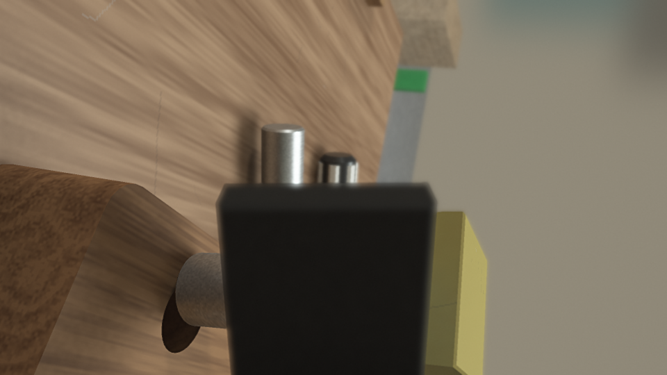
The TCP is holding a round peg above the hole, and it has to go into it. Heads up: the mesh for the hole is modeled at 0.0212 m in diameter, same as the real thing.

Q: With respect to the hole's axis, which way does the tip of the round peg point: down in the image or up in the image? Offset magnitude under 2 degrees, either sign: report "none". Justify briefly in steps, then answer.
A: Tip at [196, 288]
50 mm back along its center line: [364, 298]
If it were straight, that would be at [368, 327]
The difference has a component of 26.1 px up in the image
At about 4.17 px/mm, that's 26.1 / 4.17 = 6.3 mm
Its tail end leans asin(6.3 / 50) = 7° that way, so its tip points down in the image
Answer: Down

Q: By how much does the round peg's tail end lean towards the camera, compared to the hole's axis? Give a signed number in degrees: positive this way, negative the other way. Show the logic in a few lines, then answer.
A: If it were straight, the round peg would be seen about 59° from end-on
It's seen about 52° from end-on
Its tail end leans 59 - 52 = 7° towards the camera, so its tip points away from the camera
Answer: 7

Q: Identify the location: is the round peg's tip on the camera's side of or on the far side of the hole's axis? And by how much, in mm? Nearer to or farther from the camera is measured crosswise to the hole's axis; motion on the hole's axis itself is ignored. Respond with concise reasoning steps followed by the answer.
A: Tip at [196, 288], hole at [185, 315]
Gap along the axis ≈ 4.1 mm
Pushed straight in, it lands at [184, 285]
Its miss has a component of 9.1 px towards the camera
Scale that way ≈ 1.9 px/mm
Offset = 9.1 / 1.9 = 4.8 mm
Answer: Camera's side, 4.8 mm

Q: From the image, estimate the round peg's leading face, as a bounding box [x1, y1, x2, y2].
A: [175, 256, 216, 321]

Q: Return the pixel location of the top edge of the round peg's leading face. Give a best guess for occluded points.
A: [202, 256]

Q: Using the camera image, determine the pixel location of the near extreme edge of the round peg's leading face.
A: [176, 283]

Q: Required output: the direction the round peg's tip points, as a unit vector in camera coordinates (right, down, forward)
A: [-0.91, 0.03, 0.41]
